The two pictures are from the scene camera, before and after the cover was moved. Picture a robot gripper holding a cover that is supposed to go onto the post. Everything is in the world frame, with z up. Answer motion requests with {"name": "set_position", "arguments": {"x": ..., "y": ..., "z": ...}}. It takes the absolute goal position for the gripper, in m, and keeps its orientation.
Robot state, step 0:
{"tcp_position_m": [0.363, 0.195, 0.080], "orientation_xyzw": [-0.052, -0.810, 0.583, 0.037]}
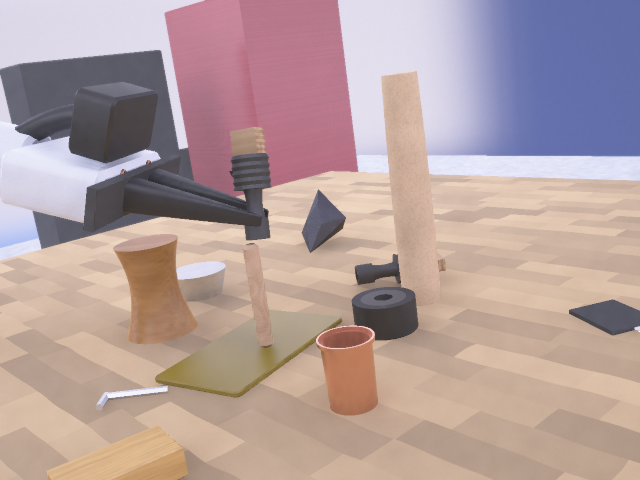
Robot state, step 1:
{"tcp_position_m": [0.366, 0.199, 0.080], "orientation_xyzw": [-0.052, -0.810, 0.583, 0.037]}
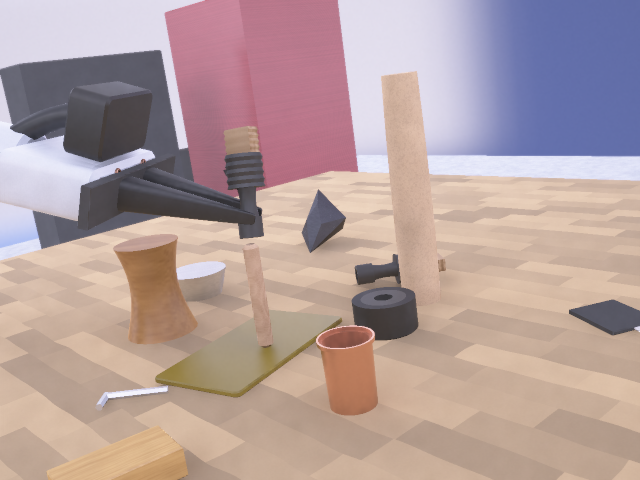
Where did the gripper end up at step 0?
[0.363, 0.195, 0.080]
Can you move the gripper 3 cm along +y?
{"name": "set_position", "arguments": {"x": 0.366, "y": 0.229, "z": 0.080}}
